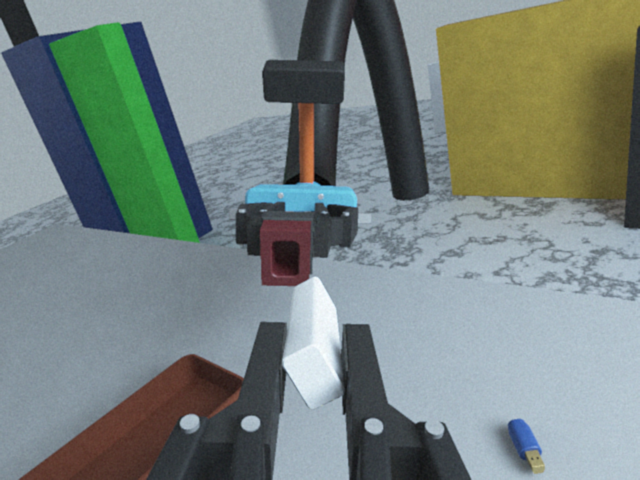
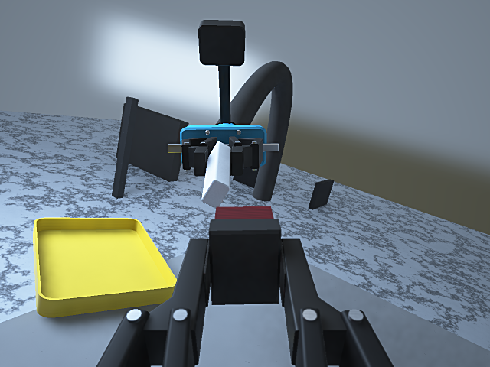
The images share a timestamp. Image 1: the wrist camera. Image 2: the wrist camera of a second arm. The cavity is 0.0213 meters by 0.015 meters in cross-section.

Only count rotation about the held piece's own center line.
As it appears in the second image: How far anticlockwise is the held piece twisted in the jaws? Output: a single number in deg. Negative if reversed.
-30
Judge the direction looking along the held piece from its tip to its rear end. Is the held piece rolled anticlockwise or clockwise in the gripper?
Clockwise
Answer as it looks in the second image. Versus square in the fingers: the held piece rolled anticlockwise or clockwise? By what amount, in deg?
Clockwise, 30 degrees
